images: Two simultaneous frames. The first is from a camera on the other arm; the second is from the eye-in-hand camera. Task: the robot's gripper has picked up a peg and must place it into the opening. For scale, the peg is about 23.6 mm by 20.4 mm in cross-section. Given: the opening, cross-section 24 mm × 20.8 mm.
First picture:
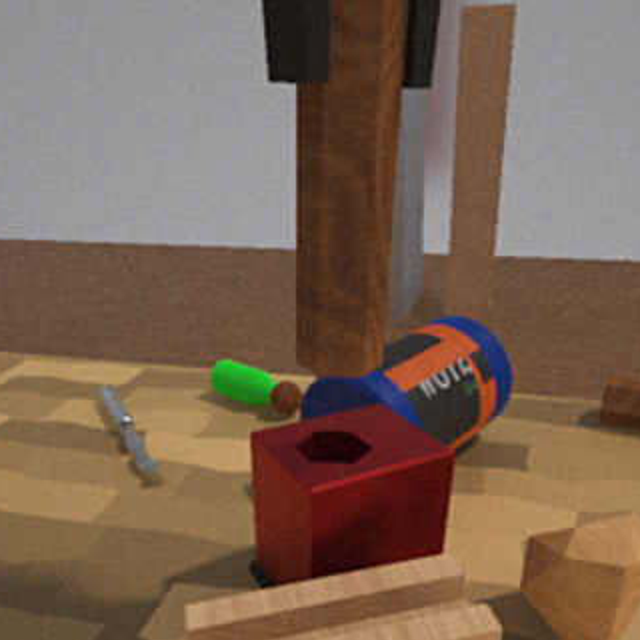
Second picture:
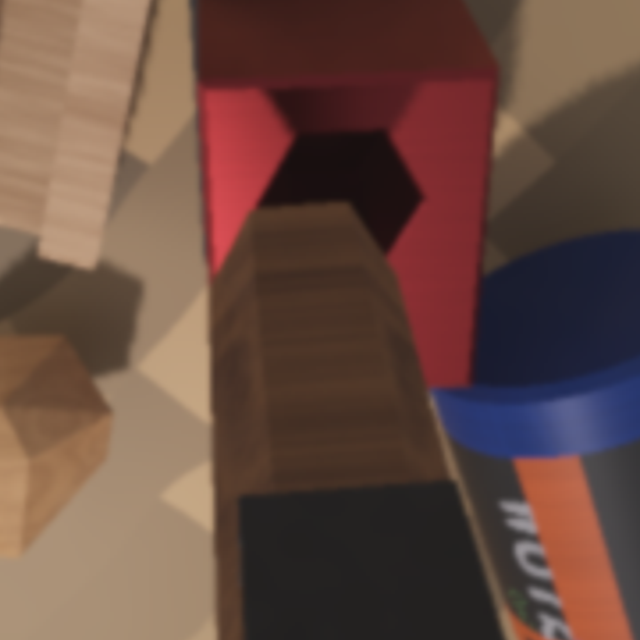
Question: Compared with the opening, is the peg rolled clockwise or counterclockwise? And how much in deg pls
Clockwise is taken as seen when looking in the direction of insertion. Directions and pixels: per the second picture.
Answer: 2° counterclockwise
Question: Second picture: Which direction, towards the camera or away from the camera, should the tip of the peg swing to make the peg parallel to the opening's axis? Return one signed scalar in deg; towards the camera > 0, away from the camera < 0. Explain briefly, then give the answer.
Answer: If it were straight, the peg would be seen about 27° from end-on
It's seen about 28° from end-on
Its tail end leans 28 - 27 = 1° away from the camera, so its tip points towards the camera
Answer: -1
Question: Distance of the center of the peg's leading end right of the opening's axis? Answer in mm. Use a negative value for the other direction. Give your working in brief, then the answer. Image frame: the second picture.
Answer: Tip at x=301, y=279, opening at x=340, y=204
Gap along the axis ≈ 28.7 mm
Pushed straight in, it lands at x=289, y=187
Its miss has a component of 47.4 px left
Scale that way ≈ 7.04 px/mm
Offset = 47.4 / 7.04 = 6.7 mm
Answer: -6.7
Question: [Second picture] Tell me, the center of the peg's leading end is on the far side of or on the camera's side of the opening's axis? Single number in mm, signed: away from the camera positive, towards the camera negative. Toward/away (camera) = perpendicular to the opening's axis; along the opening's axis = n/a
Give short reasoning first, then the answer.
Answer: The second picture: tip at x=301, y=279, opening at x=340, y=204
The first picture: tip at x=339, y=365, opening at x=333, y=445
Let g be the gap along the axis, d the offset away from the second picture's camera, and s the offset to the right in the second picture
s ≈ -6.7 mm
In the second picture it looks 7.8 mm out along the axis: 0.41 g + 0.91 d + 0.04 s = 7.8
In the first picture it looks 21.9 mm out along the axis: 0.89 g + 0.29 d + 0.36 s = 21.9
Solving: g = 28.6 mm, d = -4.0 mm
Answer: -4.0
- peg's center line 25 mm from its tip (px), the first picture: x=342, y=270
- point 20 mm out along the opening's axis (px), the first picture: x=334, y=384
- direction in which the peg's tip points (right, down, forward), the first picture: [-0.05, 0.87, 0.49]
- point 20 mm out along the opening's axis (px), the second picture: x=353, y=267
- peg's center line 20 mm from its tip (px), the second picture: x=314, y=364
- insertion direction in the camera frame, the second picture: [-0.03, -0.61, 0.79]
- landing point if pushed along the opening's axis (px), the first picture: x=337, y=458
